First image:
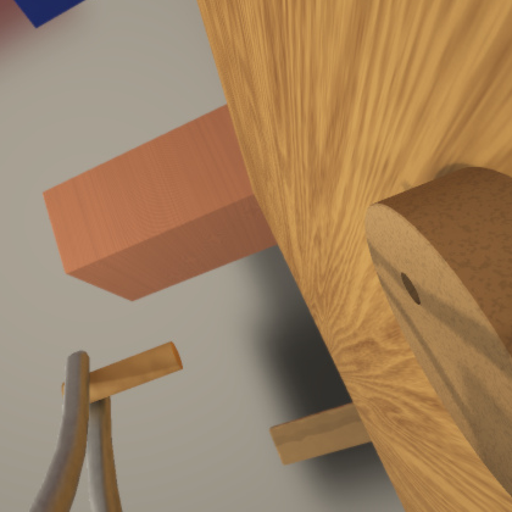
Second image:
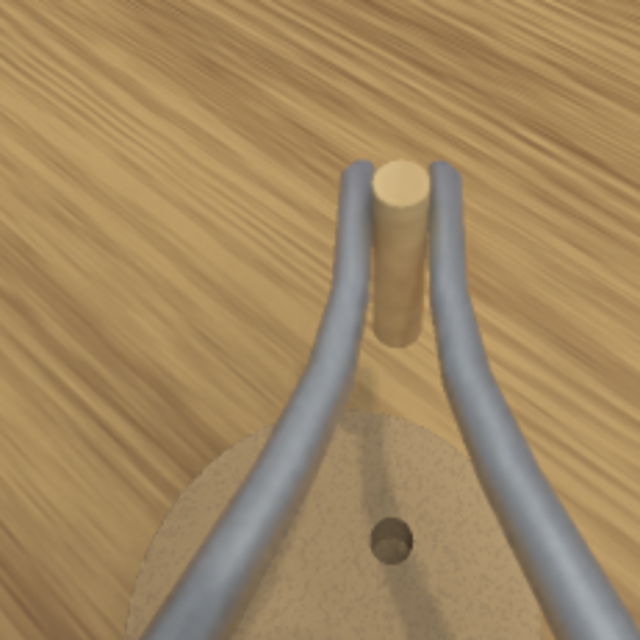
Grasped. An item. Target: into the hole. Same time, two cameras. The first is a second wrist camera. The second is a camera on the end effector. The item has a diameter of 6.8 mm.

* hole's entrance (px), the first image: (410, 288)
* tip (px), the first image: (176, 355)
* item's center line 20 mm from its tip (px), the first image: (101, 383)
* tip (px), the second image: (397, 324)
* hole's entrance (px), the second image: (391, 540)
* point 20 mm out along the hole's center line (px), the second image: (392, 473)
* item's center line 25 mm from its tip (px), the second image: (400, 205)
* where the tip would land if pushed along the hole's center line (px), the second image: (395, 516)
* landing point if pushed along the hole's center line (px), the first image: (400, 275)

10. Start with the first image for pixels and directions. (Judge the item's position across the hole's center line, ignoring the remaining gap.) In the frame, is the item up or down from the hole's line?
It's up from the line in the frame.

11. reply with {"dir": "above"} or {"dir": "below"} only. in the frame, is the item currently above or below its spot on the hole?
{"dir": "above"}

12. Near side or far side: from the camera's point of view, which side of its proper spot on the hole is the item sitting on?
Far side

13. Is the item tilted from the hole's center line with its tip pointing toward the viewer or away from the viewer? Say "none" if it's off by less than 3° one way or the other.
none

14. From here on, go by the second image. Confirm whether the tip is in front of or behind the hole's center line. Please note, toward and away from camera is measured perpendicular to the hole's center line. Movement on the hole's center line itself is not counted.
behind

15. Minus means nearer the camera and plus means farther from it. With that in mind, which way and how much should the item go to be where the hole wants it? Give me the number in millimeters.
-3.7 mm
